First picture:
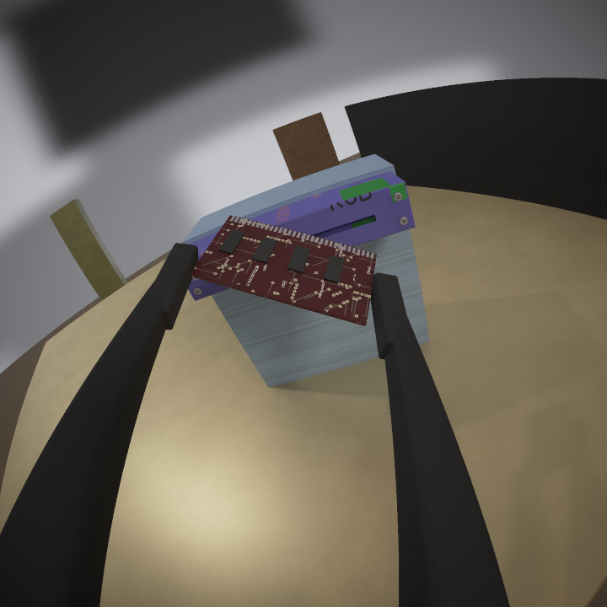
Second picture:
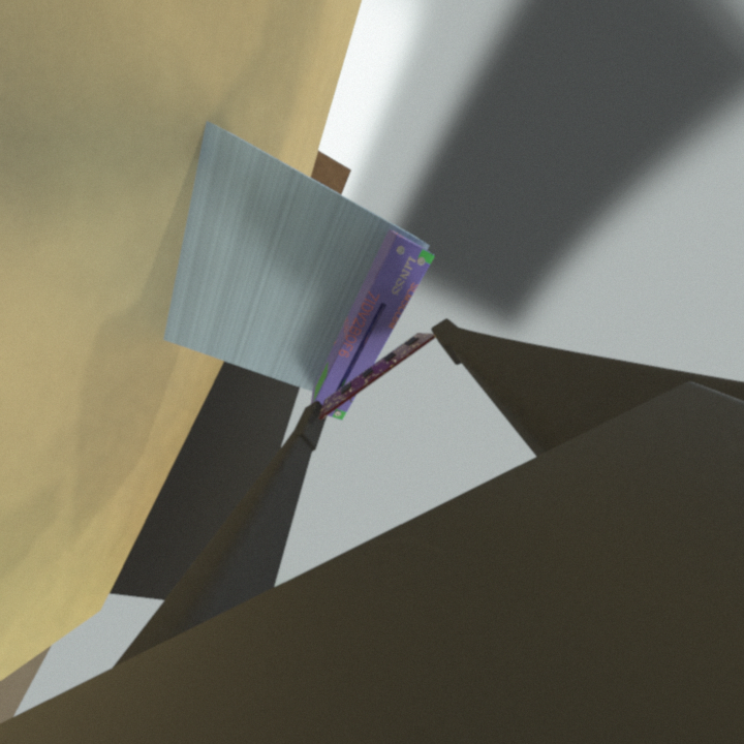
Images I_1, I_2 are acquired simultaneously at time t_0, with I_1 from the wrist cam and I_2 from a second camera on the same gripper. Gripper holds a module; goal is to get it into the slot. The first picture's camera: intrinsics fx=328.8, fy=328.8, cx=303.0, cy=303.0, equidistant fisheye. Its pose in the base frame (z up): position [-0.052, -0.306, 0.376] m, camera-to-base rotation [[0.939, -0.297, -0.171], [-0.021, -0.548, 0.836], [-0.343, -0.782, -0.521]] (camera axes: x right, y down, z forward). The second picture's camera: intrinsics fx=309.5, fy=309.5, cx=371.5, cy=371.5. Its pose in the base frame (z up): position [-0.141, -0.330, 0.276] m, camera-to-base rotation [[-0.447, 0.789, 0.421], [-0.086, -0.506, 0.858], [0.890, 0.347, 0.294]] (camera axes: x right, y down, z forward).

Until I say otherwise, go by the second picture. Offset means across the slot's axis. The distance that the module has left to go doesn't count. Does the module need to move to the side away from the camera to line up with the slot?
No
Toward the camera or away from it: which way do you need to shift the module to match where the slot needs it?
Toward
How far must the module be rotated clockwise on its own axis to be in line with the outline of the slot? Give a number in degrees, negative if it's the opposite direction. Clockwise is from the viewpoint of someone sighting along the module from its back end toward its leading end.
-29.8
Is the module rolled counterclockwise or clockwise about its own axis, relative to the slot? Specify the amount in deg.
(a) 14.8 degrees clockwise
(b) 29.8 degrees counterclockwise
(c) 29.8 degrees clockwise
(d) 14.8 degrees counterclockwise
c
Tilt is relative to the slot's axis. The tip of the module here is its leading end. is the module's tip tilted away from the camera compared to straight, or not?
yes
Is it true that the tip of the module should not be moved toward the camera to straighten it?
No
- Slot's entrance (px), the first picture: [307, 240]
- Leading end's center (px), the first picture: [301, 233]
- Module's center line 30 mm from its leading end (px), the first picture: [281, 283]
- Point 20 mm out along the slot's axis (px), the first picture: [308, 258]
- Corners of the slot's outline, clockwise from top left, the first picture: [240, 260], [374, 214], [376, 220], [243, 266]
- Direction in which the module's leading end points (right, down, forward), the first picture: [0.24, -0.74, 0.62]
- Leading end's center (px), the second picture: [371, 367]
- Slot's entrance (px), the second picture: [358, 353]
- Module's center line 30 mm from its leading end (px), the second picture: [376, 374]
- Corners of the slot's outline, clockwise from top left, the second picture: [381, 302], [386, 304], [338, 396], [333, 394]
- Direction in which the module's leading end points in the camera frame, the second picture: [-0.08, -0.14, 0.99]
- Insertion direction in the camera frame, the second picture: [-0.09, -0.51, 0.86]
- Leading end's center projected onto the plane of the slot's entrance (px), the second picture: [369, 357]
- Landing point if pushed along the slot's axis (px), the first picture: [301, 225]
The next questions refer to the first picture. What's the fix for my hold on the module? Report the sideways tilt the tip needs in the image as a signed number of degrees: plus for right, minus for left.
-16.3°
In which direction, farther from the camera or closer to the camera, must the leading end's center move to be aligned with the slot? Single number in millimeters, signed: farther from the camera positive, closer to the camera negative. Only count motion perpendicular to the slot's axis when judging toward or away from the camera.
+8
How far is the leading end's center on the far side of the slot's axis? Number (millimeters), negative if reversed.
-8
